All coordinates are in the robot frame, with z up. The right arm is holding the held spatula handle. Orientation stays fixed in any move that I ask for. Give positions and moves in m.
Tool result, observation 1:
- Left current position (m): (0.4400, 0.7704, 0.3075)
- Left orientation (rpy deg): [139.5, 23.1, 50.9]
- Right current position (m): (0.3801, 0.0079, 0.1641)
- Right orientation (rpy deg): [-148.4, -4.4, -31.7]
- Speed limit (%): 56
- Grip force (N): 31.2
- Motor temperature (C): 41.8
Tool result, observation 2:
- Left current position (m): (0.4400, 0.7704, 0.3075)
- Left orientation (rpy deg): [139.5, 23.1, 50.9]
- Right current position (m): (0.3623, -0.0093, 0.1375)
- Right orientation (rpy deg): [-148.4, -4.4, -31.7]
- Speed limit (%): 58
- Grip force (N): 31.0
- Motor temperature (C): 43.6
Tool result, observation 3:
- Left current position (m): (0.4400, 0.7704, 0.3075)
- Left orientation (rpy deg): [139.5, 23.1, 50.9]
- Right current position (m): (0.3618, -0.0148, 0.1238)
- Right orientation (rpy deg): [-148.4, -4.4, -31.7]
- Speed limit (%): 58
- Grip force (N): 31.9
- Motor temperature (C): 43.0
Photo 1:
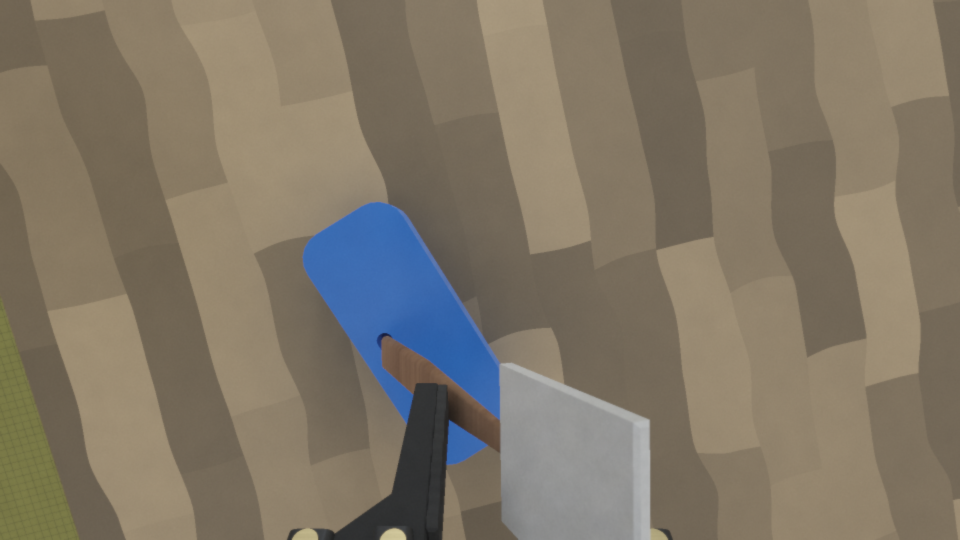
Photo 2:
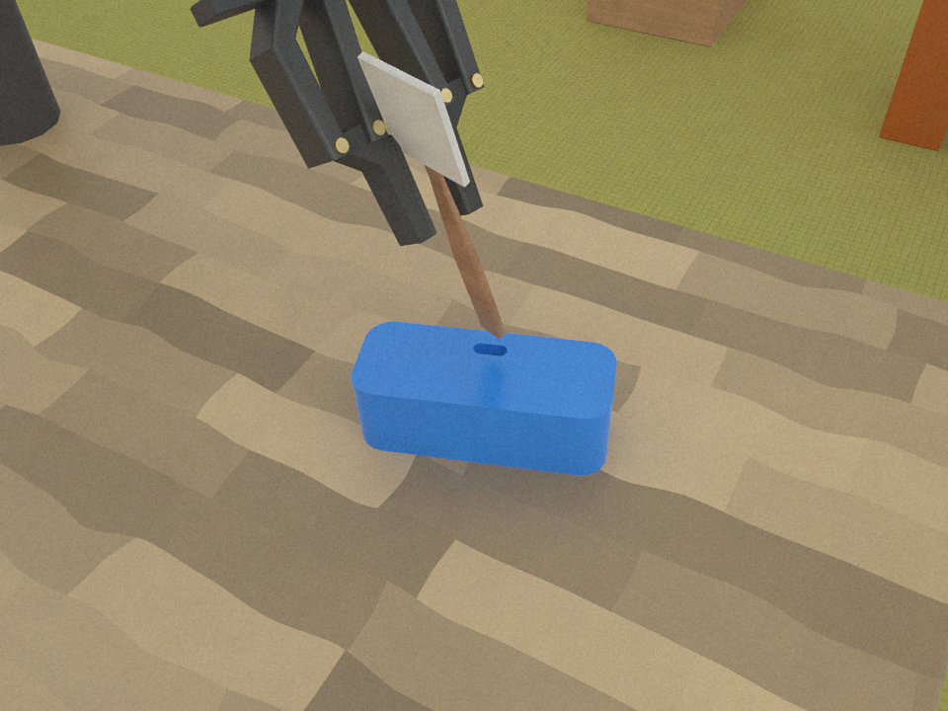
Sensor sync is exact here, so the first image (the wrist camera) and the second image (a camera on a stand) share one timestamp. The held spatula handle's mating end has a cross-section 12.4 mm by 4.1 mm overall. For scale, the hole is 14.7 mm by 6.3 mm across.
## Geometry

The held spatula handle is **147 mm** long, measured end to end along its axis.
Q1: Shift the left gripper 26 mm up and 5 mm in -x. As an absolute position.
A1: (0.4350, 0.7704, 0.3335)
